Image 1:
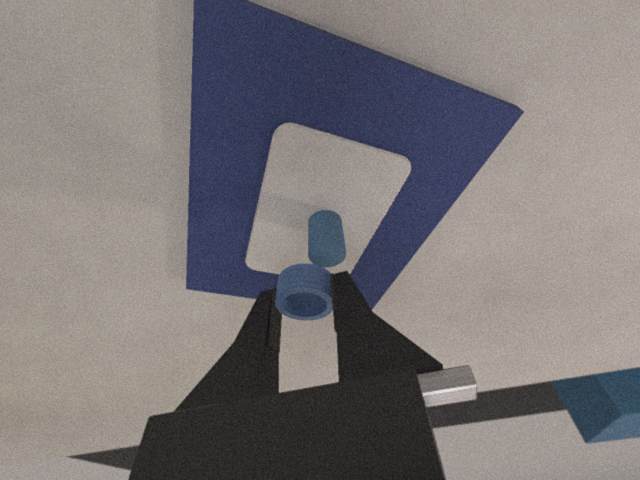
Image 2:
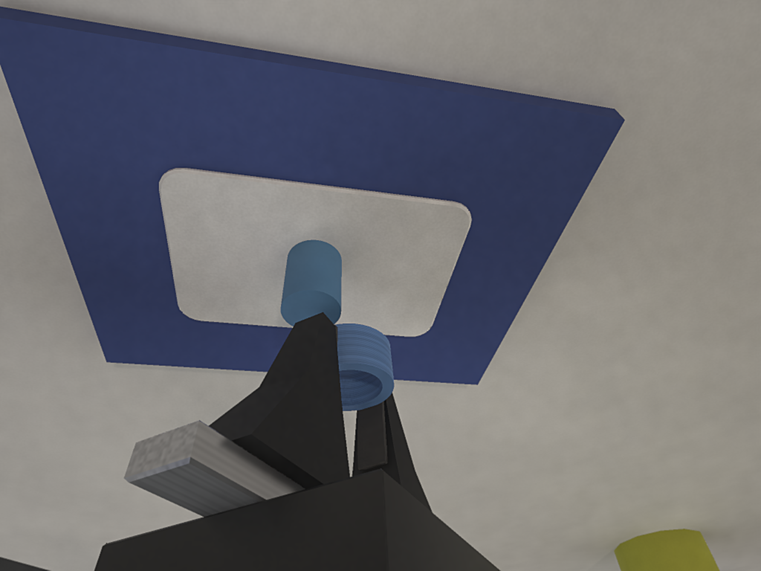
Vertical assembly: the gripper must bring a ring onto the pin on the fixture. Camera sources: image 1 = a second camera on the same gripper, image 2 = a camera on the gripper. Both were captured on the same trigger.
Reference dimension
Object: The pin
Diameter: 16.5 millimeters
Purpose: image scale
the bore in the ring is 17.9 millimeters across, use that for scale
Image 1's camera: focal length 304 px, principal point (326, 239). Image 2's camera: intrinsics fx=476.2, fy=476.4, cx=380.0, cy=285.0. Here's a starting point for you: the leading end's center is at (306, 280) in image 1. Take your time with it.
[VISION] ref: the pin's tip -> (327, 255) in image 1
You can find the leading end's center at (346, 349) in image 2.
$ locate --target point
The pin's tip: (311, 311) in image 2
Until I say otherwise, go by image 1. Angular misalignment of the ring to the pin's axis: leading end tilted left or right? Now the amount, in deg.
3° right
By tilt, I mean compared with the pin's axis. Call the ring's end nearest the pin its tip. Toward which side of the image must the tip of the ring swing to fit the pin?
Left
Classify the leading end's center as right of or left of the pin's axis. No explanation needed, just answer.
left
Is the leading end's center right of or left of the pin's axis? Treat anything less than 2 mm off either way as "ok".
left
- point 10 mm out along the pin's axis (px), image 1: (328, 273)
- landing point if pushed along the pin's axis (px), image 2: (346, 329)
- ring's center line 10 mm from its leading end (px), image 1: (305, 300)
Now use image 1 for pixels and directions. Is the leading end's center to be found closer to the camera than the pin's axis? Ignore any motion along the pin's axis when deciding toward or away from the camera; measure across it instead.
no
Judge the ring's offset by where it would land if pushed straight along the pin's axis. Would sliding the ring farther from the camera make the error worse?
Yes
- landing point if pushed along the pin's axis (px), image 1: (306, 268)
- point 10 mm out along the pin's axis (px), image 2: (309, 339)
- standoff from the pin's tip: 7.2 mm
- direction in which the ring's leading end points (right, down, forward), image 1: [0.01, -0.71, 0.71]
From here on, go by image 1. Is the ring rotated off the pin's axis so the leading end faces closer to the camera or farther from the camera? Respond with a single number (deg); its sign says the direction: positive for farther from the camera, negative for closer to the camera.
-1
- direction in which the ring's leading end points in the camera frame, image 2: [-0.07, -0.74, 0.67]
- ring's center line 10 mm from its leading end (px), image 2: (347, 381)
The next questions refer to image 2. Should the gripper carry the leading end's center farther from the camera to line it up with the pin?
no
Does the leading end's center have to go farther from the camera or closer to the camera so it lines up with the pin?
closer
